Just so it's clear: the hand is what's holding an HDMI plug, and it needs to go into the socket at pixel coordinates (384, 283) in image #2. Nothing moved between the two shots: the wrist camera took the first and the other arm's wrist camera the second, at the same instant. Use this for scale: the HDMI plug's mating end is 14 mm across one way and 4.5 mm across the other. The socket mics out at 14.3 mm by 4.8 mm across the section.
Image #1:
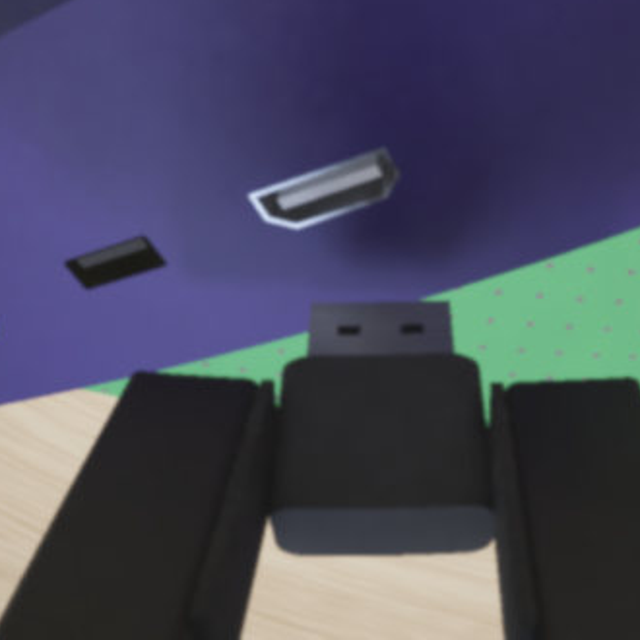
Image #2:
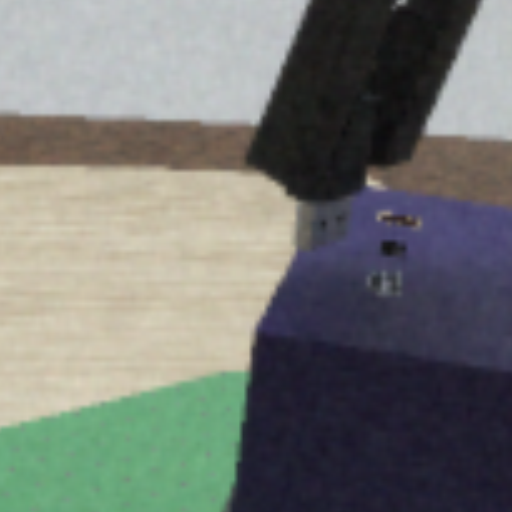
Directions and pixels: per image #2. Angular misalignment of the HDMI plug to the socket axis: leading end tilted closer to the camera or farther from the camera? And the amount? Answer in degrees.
3° farther
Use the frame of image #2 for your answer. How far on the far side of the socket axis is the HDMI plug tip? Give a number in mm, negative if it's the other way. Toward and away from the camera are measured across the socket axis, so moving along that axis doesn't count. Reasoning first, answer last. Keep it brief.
Image #2: leading end at (316, 241), socket at (384, 283)
Image #1: leading end at (381, 316), socket at (327, 192)
Let g be the gap along the axis, d the offset away from image #2's camera, and s the offset to the right in image #2
s ≈ -12.9 mm
In image #2 it looks 5.4 mm out along the axis: 0.97 g + 0.25 d + 0.01 s = 5.4
In image #1 it looks 7.2 mm across the axis (right is positive): -0.8 d - 0.6 s = 7.2
Solving: g = 5.5 mm, d = 0.7 mm
So: +0.7
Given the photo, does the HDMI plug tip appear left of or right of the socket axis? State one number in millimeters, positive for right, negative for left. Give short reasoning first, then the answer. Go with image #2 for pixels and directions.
Leading end at (316, 241), socket at (384, 283)
Gap along the axis ≈ 5.5 mm
Pushed straight in, it lands at (312, 271)
Its miss has a component of 73.0 px left
Scale that way ≈ 5.66 px/mm
Offset = 73.0 / 5.66 = 12.9 mm
So: -12.9
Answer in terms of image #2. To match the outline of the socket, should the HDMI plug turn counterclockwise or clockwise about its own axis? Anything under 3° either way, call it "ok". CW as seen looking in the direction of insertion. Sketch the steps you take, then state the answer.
Across its leading end, its midline runs from (305, 238) to (327, 244)
Matched to the socket, that would run from (304, 239) to (329, 243)
So it's rolled about 24° clockwise
So: counterclockwise
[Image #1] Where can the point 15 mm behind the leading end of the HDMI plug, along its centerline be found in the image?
(381, 429)
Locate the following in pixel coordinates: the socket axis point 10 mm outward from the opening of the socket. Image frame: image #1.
(317, 261)
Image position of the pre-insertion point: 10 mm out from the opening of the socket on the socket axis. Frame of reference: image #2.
(392, 228)
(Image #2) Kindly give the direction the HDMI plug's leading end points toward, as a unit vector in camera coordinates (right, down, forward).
[-0.11, 0.93, 0.36]
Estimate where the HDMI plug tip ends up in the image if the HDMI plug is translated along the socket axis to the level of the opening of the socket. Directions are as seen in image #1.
(383, 279)
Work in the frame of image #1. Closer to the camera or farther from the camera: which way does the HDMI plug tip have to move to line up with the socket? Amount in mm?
11.1 mm closer
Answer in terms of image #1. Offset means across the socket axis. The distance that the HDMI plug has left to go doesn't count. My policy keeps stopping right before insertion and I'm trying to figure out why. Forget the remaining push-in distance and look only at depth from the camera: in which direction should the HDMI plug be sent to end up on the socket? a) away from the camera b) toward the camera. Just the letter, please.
b
